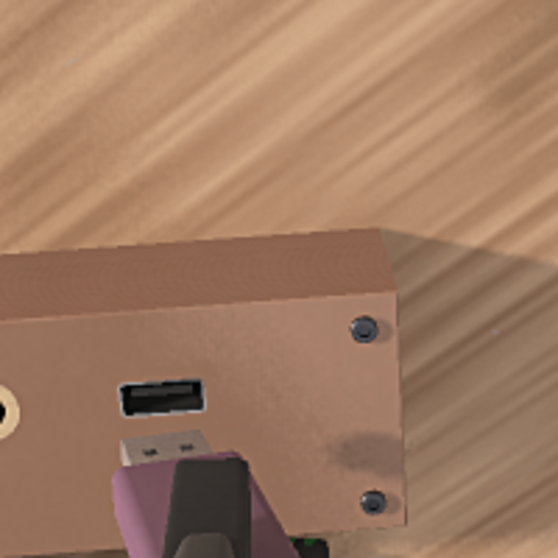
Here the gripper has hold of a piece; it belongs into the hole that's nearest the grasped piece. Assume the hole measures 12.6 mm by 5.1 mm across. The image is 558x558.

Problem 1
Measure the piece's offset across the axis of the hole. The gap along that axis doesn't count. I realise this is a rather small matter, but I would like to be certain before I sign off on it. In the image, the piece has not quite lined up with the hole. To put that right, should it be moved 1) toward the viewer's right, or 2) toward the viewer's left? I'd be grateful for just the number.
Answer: 2

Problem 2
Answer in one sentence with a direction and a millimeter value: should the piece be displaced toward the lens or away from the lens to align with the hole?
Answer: It should be displaced 2.1 mm toward the lens.

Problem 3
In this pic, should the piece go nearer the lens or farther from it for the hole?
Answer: Nearer

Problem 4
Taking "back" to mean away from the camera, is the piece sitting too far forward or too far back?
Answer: too far back

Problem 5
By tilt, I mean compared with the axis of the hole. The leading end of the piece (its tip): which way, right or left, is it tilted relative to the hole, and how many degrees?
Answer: Left, 15.2°

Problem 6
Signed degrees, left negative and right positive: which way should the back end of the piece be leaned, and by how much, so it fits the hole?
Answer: -15.2°

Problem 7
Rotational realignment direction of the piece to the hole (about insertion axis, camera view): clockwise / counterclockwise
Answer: counterclockwise

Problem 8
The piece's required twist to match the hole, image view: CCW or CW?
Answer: CCW

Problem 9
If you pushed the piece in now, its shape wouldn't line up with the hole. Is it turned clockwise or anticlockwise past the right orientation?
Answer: It's turned clockwise past it.
